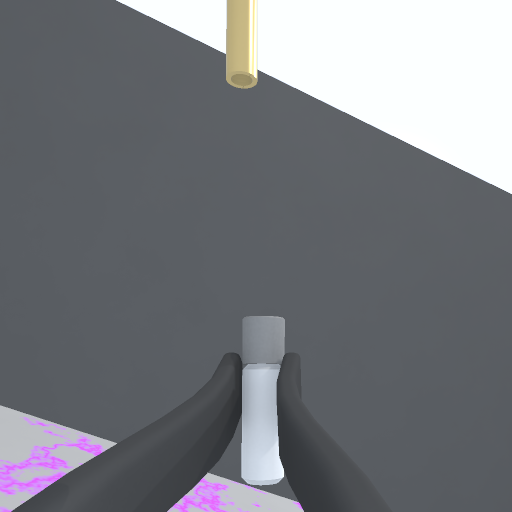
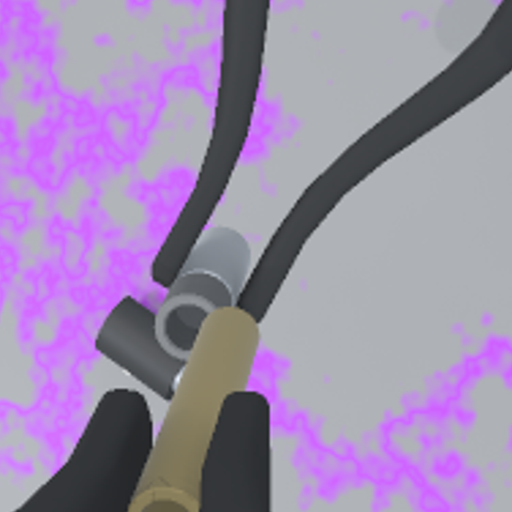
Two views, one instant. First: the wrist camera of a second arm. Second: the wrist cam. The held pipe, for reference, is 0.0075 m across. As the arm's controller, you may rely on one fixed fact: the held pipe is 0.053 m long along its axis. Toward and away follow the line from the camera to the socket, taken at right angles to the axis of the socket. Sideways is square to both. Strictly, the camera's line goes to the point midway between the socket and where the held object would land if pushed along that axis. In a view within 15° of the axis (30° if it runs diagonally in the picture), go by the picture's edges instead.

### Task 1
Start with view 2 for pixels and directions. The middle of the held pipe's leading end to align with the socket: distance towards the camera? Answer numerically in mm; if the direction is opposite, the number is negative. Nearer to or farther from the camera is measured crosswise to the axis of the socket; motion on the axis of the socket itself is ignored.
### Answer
-21.5
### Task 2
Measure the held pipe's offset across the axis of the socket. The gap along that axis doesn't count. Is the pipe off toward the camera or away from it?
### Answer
toward
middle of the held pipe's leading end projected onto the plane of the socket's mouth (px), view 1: [239, 307]
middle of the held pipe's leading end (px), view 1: [241, 80]
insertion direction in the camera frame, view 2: [0.00, -0.38, 0.93]
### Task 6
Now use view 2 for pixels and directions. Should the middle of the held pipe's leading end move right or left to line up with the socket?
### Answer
left
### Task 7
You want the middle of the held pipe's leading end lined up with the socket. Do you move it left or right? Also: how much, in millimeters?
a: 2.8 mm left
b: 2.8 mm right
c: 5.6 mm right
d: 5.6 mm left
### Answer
d
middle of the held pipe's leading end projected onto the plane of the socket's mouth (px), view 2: [268, 223]
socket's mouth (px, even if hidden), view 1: [263, 318]
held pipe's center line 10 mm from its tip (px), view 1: [241, 39]
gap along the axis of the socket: 55.1 mm
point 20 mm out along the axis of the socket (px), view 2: [171, 370]
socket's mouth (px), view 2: [189, 328]
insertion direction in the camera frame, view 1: [0.00, 1.00, -0.04]
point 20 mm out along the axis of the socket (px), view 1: [264, 246]
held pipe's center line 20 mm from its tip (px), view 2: [210, 394]
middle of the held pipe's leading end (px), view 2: [229, 335]
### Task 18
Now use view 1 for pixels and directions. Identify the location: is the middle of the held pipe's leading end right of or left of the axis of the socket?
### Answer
left
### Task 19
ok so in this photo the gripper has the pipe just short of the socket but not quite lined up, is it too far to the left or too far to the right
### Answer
too far to the left
